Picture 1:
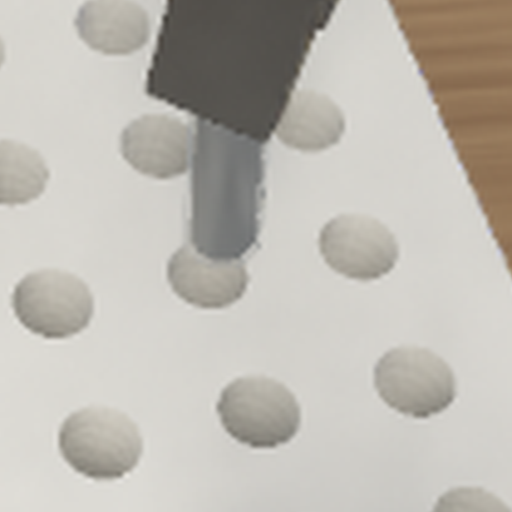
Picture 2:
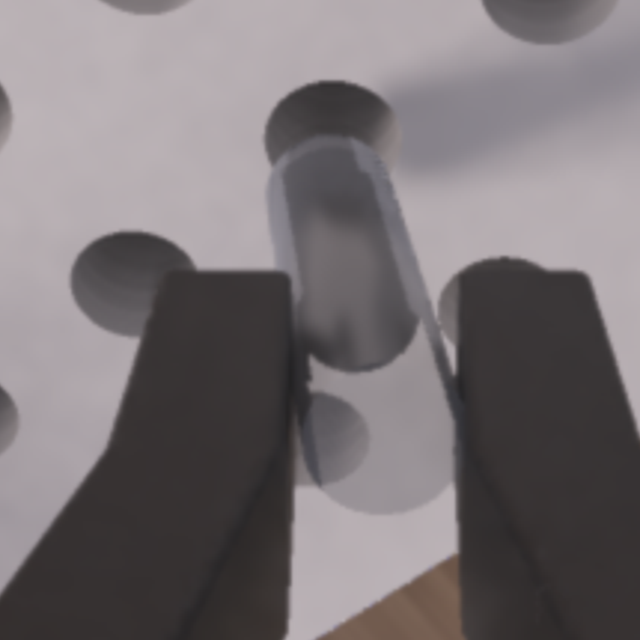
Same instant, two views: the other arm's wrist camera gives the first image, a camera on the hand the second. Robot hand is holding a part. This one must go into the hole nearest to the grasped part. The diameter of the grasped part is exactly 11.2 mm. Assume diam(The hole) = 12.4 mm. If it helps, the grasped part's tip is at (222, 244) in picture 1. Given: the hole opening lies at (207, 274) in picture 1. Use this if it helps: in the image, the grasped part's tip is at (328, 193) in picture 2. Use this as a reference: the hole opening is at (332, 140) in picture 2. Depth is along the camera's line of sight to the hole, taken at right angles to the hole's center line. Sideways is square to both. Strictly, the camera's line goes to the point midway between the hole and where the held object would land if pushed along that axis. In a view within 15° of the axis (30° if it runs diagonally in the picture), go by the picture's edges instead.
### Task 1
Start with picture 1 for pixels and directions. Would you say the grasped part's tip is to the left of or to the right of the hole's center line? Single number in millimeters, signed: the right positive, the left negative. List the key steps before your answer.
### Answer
Tip at (222, 244), hole at (207, 274)
Gap along the axis ≈ 7.9 mm
Pushed straight in, it lands at (209, 276)
Its miss has a component of 3.1 px to the right
Scale that way ≈ 6.59 px/mm
Offset = 3.1 / 6.59 = 0.5 mm
Answer: +0.5
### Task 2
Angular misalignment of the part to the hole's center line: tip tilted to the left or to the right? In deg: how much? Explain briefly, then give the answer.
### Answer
Tip at (222, 244)
10 mm back along its center line: (225, 191)
If it were straight, that would be at (238, 201)
The difference has a component of 16.2 px to the left
At about 6.98 px/mm, that's 16.2 / 6.98 = 2.3 mm
Its rear end leans asin(2.3 / 10) = 13° that way, so its tip points to the right
Answer: right, 13°
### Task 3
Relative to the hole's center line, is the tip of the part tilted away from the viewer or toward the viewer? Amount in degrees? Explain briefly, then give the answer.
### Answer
Tip at (222, 244)
10 mm back along its center line: (225, 191)
If it were straight, that would be at (238, 201)
The difference has a component of 6.4 px away from the viewer
At about 5.62 px/mm, that's 6.4 / 5.62 = 1.1 mm
Its rear end leans asin(1.1 / 10) = 6° that way, so its tip points toward the viewer
Answer: toward, 6°
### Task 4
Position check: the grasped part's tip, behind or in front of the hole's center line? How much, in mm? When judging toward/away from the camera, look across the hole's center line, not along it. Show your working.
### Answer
Picture 1: tip at (222, 244), hole at (207, 274)
Picture 2: tip at (328, 193), hole at (332, 140)
Let g be the gap along the axis, d the offset away from picture 1's camera, and s the offset to the right in picture 1
s ≈ 0.5 mm
In picture 1 it looks 4.7 mm out along the axis: 0.62 g + 0.79 d = 4.7
In picture 2 it looks -0.2 mm across the axis (right is positive): 0.99 d + 0.12 s = -0.2
Solving: g = 7.9 mm, d = -0.3 mm
Answer: in front, 0.3 mm
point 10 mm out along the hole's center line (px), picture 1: (223, 233)
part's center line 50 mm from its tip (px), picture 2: (385, 436)
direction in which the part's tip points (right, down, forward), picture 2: [-0.09, -0.40, 0.91]
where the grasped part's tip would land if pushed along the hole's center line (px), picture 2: (330, 145)
